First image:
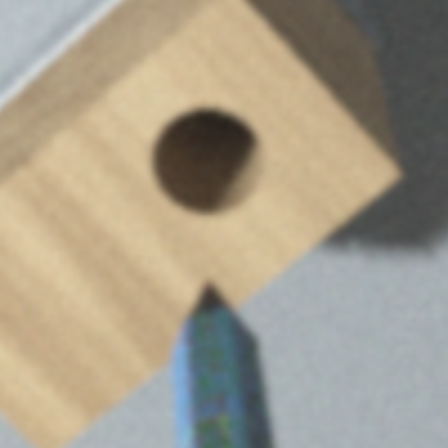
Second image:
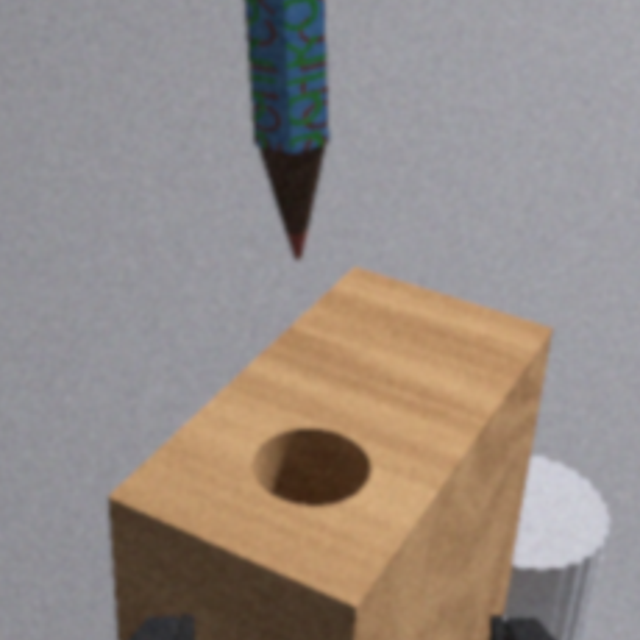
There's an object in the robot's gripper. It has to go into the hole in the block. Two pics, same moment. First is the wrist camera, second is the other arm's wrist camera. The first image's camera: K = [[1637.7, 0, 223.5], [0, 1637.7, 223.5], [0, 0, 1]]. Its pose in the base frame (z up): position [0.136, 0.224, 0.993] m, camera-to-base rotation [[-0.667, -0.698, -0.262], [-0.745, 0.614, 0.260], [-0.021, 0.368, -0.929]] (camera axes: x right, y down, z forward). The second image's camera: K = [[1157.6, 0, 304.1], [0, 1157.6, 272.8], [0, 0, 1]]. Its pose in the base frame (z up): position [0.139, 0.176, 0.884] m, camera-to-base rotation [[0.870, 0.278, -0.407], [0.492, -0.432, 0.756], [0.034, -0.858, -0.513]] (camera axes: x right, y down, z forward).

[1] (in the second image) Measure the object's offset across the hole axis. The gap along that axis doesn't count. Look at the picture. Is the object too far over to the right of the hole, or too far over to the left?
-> left
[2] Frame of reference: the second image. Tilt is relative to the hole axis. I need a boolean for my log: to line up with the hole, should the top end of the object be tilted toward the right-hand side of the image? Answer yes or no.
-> yes
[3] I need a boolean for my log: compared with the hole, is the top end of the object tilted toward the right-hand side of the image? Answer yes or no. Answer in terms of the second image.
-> no
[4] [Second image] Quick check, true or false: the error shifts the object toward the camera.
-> False
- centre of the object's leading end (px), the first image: [208, 284]
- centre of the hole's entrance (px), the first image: [207, 161]
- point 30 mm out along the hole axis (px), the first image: [200, 248]
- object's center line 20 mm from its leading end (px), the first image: [216, 362]
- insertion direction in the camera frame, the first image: [0.02, -0.37, 0.93]
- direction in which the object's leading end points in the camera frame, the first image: [-0.05, -0.39, 0.92]
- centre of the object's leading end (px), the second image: [298, 257]
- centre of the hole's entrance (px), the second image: [311, 465]
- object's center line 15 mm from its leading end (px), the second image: [292, 142]
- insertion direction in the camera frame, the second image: [-0.03, 0.86, 0.51]
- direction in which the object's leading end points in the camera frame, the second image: [0.04, 0.86, 0.52]
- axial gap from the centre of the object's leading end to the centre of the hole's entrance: 28 mm
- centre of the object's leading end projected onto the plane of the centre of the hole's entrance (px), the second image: [291, 439]
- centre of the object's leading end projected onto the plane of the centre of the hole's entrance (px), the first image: [214, 201]
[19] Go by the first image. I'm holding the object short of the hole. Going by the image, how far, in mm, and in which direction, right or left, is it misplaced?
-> 1 mm, right
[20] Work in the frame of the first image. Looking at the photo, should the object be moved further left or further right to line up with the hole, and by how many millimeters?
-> Further left, 1 mm
